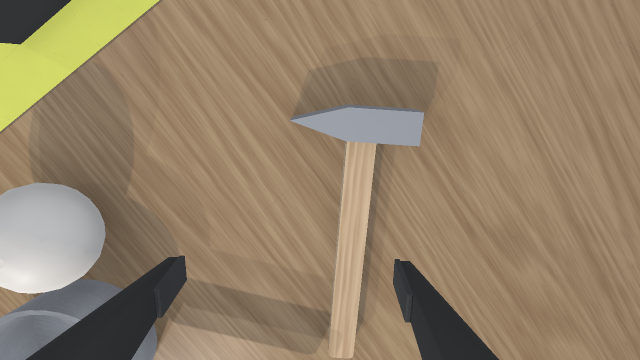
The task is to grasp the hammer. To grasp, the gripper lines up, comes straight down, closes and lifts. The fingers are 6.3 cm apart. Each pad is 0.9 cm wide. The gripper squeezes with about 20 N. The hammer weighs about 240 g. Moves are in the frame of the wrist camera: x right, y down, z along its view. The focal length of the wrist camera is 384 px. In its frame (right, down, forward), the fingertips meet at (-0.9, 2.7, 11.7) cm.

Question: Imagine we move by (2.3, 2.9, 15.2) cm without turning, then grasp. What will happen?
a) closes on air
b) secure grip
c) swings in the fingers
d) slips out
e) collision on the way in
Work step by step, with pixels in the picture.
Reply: Open fingertips: (295, 259) and (385, 261)
Their height above the table: 1.2 cm
Way in: clear.
The fingers overlap it by 0.4 cm from their tips.
Width at the pads: 1.9 cm
Once gripped, the pads press on it about 5° from head-on.
Weight: about 240 g
Center of mass: (364, 140), 8.5 cm horizontally from the middle of where it's gripped
That's more twist than the pads can resist.
Answer: c
